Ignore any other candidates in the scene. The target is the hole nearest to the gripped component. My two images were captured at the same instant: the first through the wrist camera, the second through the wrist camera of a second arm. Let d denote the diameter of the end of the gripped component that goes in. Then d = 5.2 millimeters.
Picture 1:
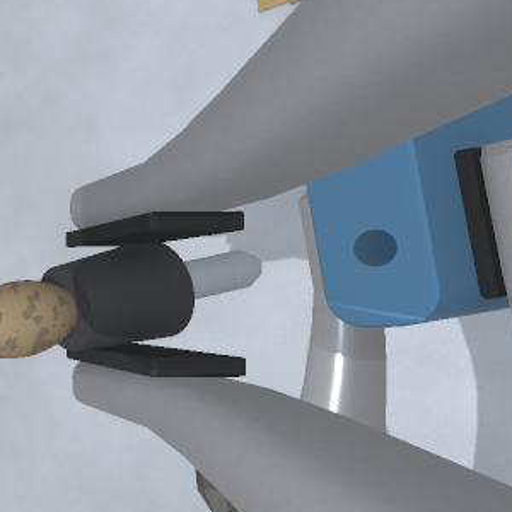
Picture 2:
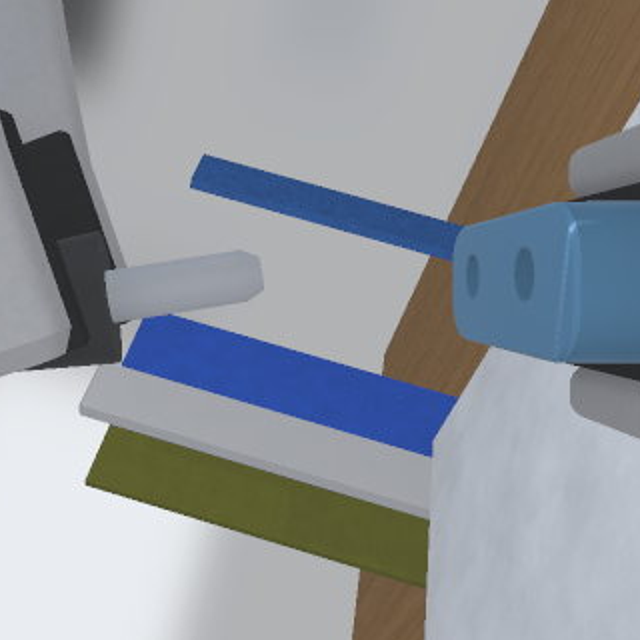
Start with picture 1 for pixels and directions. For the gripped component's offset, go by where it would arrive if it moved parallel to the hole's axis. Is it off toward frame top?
No
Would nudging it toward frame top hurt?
No
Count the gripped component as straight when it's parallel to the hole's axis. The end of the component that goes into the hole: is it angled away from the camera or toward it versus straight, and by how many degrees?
Toward the camera, 9°
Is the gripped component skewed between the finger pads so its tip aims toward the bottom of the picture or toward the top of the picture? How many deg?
Up, 11°
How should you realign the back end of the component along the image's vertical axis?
Tilt it up
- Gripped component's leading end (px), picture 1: x=250, y=266
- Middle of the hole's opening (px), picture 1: x=374, y=248
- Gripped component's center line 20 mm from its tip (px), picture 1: x=121, y=295
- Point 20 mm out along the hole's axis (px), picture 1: x=279, y=258
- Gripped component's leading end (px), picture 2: x=260, y=273
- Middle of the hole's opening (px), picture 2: x=524, y=274
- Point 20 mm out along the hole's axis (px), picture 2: x=322, y=276
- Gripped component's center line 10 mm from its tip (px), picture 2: x=160, y=288
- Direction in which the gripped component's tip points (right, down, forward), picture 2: [0.99, -0.16, 0.06]
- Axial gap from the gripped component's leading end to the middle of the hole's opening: 2.6 cm
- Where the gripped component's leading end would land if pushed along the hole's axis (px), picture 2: x=526, y=271
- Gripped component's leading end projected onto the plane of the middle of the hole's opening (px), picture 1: x=378, y=252
